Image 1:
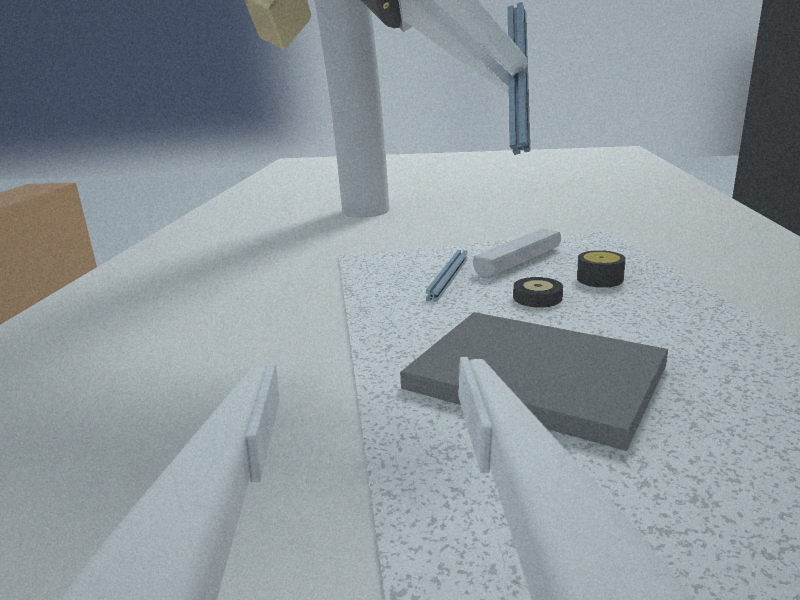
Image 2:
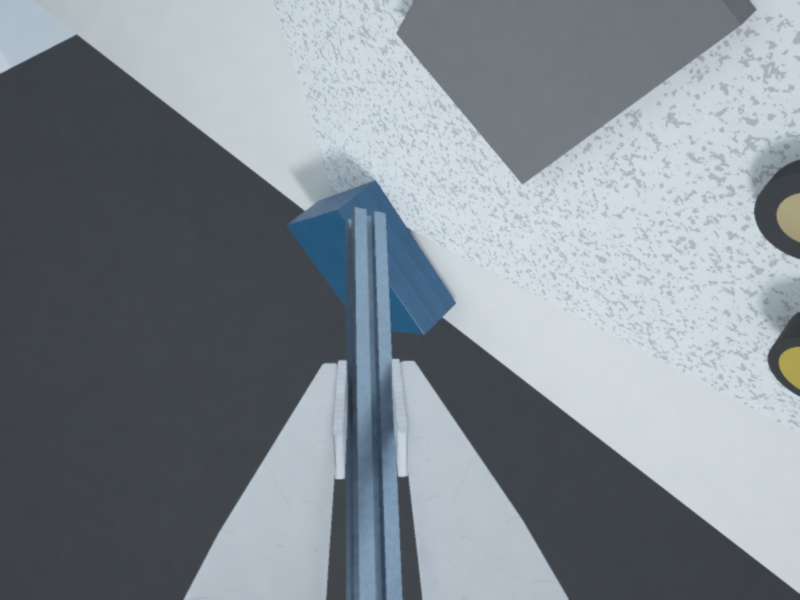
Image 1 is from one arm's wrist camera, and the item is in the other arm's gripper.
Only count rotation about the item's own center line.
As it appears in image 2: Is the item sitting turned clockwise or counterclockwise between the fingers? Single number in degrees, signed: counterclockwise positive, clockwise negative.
-19
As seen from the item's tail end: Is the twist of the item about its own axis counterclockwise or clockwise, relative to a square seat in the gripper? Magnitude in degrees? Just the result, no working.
19 deg clockwise
